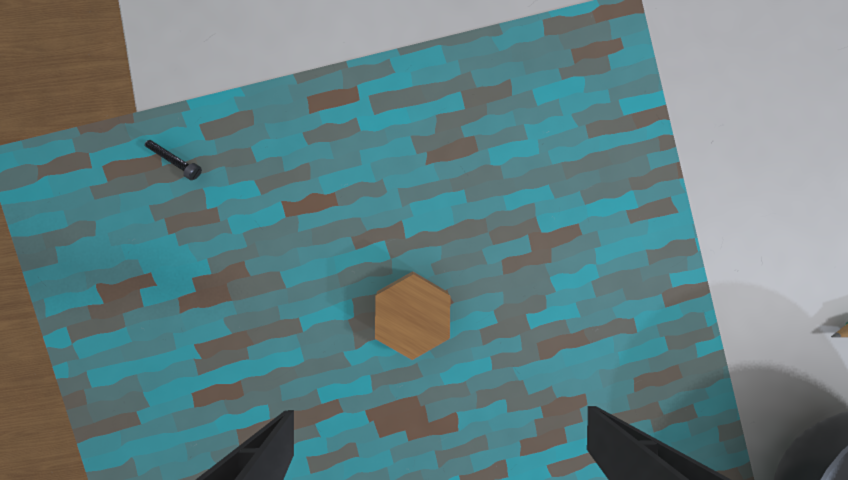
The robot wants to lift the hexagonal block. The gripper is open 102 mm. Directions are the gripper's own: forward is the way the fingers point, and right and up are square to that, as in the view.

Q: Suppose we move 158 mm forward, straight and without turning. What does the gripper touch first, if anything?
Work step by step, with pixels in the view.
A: Path of the gripper's tip: (443, 430) to (421, 319)
Height above the table: 140 mm to -18 mm
After 140 mm, a finger hits the table at (495, 314).
Answer: The table
